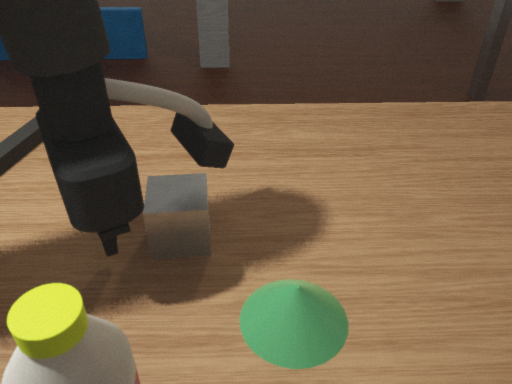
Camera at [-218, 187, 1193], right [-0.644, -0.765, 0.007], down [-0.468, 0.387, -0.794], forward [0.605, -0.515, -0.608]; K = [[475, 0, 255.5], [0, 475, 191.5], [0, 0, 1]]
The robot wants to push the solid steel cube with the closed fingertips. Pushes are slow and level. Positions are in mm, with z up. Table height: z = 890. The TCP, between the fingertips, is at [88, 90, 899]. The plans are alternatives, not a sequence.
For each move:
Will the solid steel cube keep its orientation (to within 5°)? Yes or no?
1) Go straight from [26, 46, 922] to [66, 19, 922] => No
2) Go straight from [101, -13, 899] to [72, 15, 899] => No
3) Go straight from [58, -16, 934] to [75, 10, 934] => No
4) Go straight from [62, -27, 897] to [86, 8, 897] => No
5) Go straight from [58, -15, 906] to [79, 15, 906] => No
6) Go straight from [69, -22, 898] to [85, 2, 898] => No
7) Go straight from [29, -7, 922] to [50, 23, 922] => No
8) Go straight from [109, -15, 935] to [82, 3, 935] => No
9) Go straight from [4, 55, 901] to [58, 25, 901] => No
